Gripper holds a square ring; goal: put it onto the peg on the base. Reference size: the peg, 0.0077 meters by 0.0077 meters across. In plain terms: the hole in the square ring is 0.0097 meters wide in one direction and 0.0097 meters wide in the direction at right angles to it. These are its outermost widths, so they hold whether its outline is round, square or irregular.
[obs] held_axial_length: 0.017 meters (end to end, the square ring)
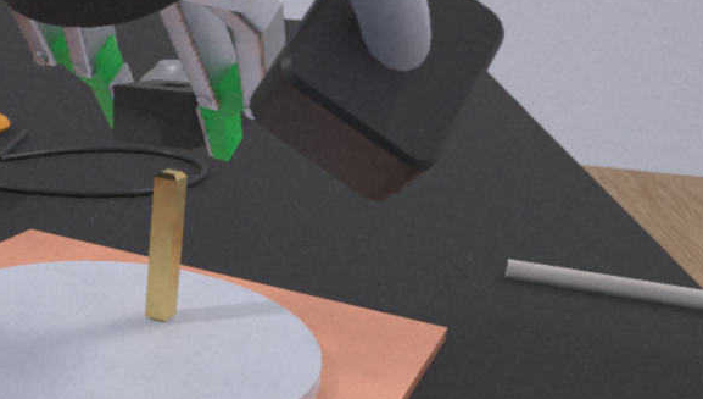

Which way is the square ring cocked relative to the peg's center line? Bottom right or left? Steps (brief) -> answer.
Bottom at [172, 140]
10 mm back along its center line: [173, 108]
If it were straight, that would be at [174, 108]
The difference has a component of 1.3 px left
At about 3.23 px/mm, that's 1.3 / 3.23 = 0.4 mm
Its top leans asin(0.4 / 10) = 2° that way, so its bottom points right
=> Right
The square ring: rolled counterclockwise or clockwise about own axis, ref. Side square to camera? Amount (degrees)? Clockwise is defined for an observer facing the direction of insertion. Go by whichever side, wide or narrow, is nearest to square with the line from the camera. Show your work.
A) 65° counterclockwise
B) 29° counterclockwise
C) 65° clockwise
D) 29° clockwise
Across its bottom, its midline runs from [134, 135] to [211, 144]
Square to the camera, that would run from [127, 138] to [216, 141]
So it's rolled about 29° clockwise
=> D
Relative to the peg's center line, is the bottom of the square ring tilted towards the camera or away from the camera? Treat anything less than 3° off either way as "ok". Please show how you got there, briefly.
If it were straight, the square ring would be seen about 77° from end-on
It's seen about 81° from end-on
Its top leans 81 - 77 = 4° away from the camera, so its bottom points towards the camera
=> Towards
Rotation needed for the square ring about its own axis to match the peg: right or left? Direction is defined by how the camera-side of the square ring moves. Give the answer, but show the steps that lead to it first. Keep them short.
Across its bottom, its midline runs from [134, 135] to [211, 144]
Matched to the peg, that would run from [132, 136] to [212, 144]
So it's rolled about 3° left
=> Right
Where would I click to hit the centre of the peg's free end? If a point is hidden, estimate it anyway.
[171, 171]
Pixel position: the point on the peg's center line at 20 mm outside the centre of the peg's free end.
[175, 109]
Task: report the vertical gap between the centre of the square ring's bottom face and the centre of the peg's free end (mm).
10.2 mm
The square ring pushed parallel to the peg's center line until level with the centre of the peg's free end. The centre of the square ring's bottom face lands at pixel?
[169, 171]
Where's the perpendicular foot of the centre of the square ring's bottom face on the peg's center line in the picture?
[173, 140]
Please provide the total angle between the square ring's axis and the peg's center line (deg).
5°
